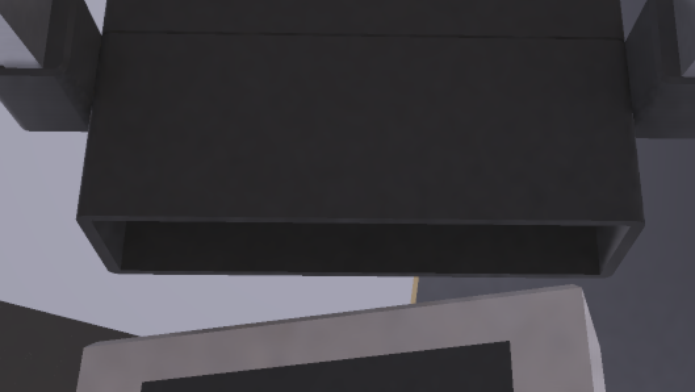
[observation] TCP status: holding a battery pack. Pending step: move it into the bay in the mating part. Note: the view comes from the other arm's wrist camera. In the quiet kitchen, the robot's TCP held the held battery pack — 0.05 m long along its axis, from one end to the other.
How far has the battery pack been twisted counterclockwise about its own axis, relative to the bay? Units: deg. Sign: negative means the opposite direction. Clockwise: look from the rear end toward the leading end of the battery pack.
16.5
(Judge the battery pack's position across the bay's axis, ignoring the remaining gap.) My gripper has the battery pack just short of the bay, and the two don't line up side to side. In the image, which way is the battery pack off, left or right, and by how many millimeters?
Left, 1.7 mm
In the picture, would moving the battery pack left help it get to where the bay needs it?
No
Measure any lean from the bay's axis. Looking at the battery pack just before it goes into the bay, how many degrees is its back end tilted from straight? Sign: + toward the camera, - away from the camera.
+9.8°
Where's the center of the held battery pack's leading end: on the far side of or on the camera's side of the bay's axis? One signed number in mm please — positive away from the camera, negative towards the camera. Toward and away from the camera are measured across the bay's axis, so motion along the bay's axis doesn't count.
3.2
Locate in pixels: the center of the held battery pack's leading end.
(342, 339)
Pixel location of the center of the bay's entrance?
(361, 249)
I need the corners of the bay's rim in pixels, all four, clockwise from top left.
(90, 220), (630, 225), (600, 274), (120, 270)
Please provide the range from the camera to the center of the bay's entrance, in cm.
11.4 cm
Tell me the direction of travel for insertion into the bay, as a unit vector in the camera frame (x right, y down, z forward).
[0.00, -0.88, 0.48]
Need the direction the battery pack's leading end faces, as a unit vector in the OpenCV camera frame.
[0.00, -0.78, 0.62]
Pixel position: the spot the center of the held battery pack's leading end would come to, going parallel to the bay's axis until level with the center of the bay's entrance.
(344, 259)
